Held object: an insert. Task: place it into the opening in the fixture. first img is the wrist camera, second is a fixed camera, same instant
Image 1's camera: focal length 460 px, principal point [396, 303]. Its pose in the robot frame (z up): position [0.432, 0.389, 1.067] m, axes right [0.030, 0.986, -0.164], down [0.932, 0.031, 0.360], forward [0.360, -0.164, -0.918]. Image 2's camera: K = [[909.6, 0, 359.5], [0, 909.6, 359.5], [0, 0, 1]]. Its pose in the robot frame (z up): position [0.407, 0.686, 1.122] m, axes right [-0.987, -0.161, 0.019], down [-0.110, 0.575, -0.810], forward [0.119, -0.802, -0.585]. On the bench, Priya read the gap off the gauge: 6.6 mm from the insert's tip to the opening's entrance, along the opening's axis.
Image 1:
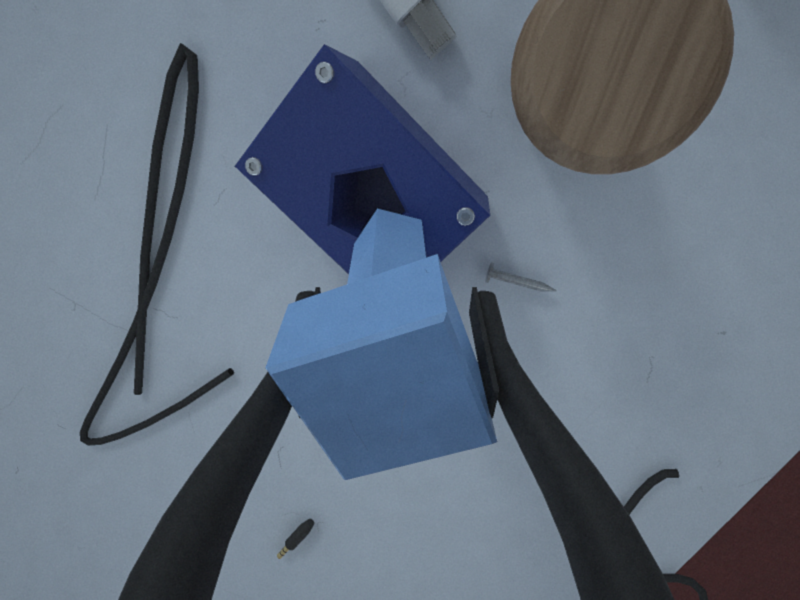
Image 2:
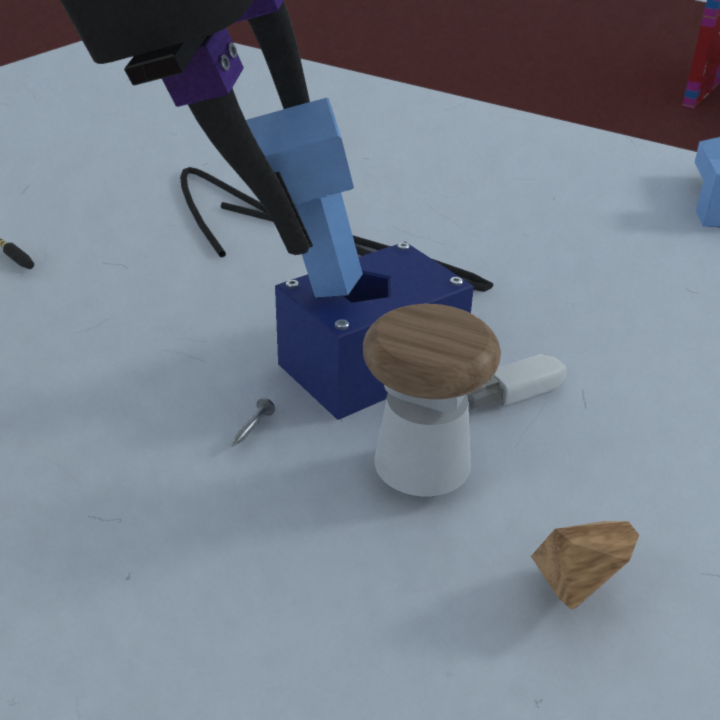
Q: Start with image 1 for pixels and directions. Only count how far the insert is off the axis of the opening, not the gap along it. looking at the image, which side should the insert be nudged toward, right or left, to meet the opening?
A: left
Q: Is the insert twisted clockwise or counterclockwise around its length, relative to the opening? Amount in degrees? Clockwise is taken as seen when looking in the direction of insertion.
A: 27 degrees clockwise
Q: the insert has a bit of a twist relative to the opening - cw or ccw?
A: cw
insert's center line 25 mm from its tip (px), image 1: [390, 281]
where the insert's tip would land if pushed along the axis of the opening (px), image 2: [335, 294]
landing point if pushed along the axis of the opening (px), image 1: [395, 237]
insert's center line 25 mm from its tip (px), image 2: [321, 233]
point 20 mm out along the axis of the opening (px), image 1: [348, 217]
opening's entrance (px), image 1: [364, 206]
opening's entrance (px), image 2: [362, 285]
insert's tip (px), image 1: [391, 242]
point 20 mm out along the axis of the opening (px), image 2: [363, 244]
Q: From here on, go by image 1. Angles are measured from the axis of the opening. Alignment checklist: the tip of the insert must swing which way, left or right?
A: right
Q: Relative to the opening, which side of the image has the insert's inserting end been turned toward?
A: Left
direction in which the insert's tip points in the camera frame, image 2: [0.21, 0.72, 0.67]
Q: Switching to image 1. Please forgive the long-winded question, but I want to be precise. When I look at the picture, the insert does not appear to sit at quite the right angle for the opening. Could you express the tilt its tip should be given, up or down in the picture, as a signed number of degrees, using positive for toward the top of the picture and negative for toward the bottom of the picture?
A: -11°
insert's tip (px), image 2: [335, 281]
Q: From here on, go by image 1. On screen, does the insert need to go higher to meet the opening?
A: Yes
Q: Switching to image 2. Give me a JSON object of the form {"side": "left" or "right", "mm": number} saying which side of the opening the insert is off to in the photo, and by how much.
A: {"side": "left", "mm": 11.7}
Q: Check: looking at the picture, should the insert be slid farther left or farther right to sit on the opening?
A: Farther right
